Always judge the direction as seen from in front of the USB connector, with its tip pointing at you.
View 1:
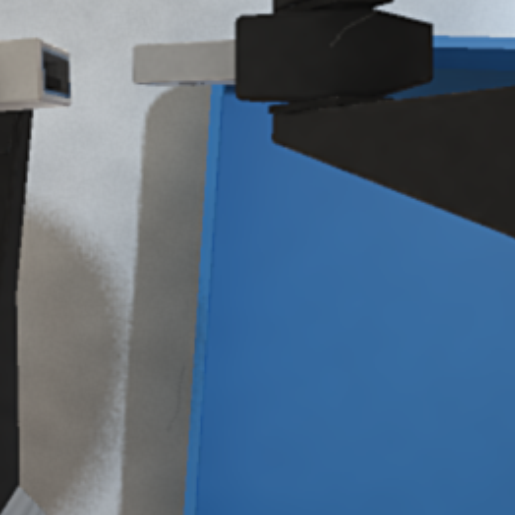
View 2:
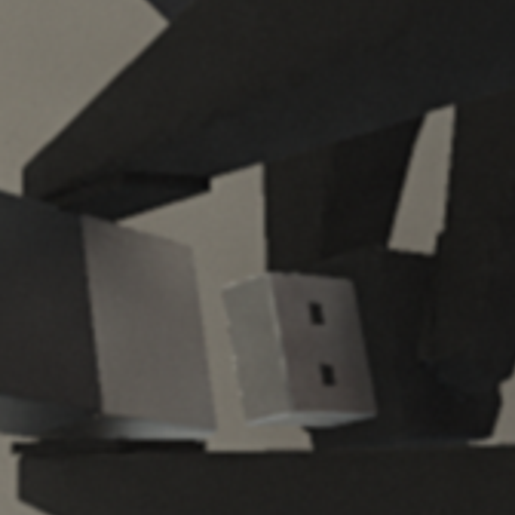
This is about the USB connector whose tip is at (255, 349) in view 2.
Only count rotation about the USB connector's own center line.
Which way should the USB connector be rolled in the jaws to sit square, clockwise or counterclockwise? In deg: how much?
3° counterclockwise
